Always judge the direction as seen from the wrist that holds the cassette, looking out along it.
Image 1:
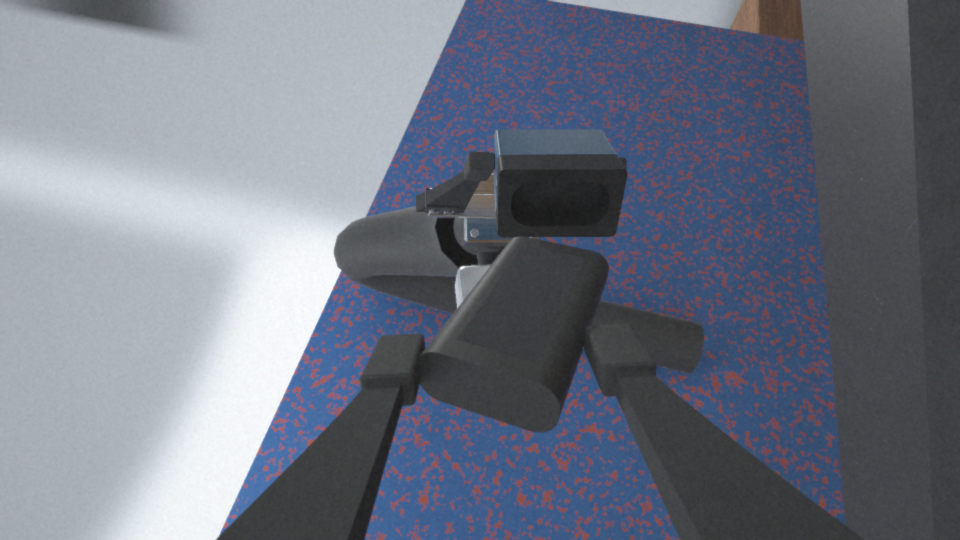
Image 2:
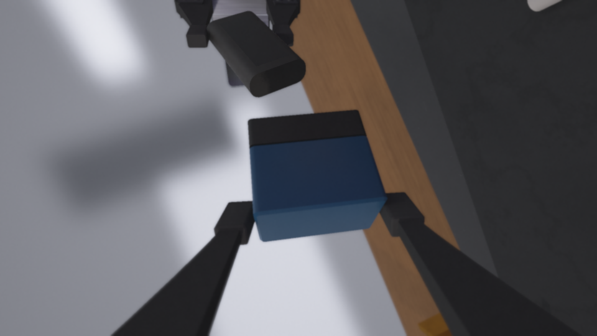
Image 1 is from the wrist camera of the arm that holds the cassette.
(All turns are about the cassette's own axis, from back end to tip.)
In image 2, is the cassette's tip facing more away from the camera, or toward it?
Toward
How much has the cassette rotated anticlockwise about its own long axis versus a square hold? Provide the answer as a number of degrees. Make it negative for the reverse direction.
-5
